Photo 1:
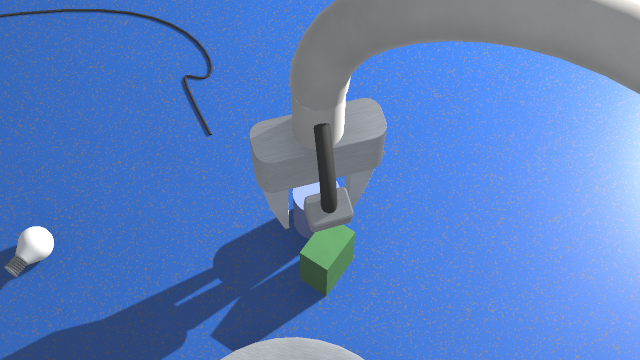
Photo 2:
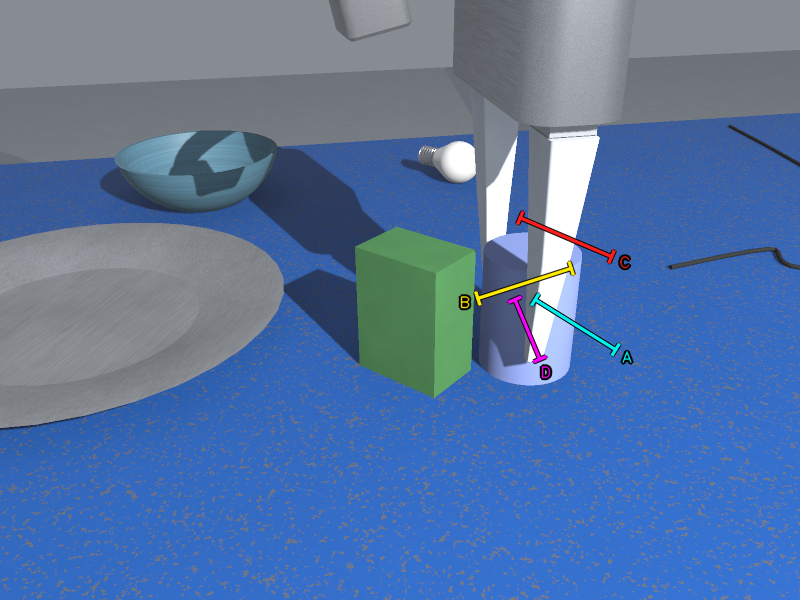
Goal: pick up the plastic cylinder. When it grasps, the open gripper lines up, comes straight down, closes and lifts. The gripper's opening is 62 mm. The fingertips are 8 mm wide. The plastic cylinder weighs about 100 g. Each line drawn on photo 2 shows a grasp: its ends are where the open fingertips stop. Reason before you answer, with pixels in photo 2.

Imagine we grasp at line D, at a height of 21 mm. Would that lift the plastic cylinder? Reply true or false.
Open fingertips: (514, 299) and (539, 359)
Way in: clear.
The fingers overlap it by 42 mm from their tips.
Width at the pads: 47 mm
Once gripped, the pads press on it head-on.
Weight: about 100 g
Center of mass: (528, 307), 1 mm horizontally from the middle of where it's gripped
The pads can hold that.
Answer: true
